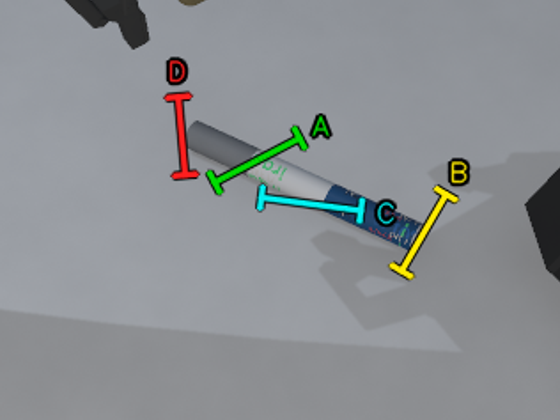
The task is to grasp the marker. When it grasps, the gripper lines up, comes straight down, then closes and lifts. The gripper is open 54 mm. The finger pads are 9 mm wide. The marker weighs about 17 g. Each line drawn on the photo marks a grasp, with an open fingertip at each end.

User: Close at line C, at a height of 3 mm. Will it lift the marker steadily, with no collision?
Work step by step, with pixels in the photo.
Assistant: Open fingertips: (261, 197) and (360, 210)
Way in: a finger hits the marker at (361, 204).
Answer: No
